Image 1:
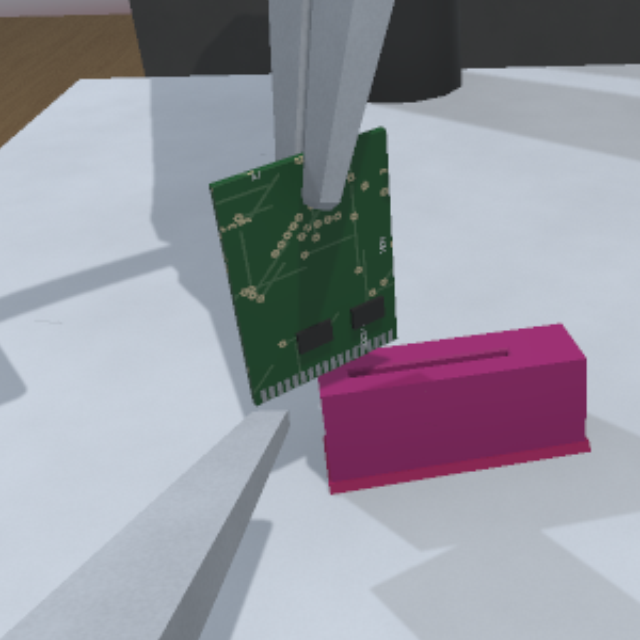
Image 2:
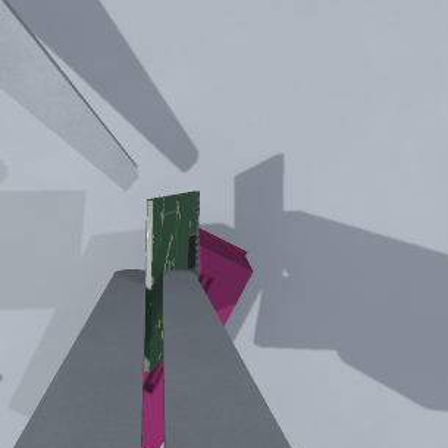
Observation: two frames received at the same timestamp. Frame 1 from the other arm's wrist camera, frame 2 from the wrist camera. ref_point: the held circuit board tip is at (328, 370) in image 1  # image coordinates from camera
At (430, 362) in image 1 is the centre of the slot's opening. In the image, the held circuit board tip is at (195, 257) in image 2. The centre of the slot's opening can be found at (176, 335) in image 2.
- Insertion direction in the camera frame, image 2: [0.02, -0.15, 0.99]
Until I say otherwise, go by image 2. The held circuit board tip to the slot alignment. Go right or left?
Left
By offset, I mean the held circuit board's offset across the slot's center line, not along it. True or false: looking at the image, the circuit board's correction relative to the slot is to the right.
False
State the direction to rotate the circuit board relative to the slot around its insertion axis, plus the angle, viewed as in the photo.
clockwise, 26°
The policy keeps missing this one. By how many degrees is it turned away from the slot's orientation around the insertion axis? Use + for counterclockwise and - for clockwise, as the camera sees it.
26°
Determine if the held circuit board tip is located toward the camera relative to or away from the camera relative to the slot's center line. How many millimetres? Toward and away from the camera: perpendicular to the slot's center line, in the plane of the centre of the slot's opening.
24.4 mm toward
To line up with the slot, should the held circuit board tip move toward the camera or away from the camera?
Away
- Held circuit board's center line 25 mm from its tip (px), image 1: (318, 286)
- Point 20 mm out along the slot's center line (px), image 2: (177, 359)
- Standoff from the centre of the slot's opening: 5.1 mm
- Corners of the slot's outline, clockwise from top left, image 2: (200, 275), (211, 280), (151, 394), (141, 389)
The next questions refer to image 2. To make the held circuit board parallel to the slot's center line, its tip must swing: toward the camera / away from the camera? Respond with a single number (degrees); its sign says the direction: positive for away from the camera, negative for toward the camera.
-8
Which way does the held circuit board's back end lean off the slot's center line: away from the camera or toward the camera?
Toward
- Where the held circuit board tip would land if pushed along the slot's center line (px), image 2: (194, 253)
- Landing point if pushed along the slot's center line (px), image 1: (330, 388)
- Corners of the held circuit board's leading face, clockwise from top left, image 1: (253, 403), (393, 336), (397, 339), (256, 407)
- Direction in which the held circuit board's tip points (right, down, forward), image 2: [0.25, -0.04, 0.97]
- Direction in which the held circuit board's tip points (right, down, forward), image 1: [-0.03, 0.76, 0.65]
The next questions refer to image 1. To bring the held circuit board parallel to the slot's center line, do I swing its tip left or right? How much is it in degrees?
1° right
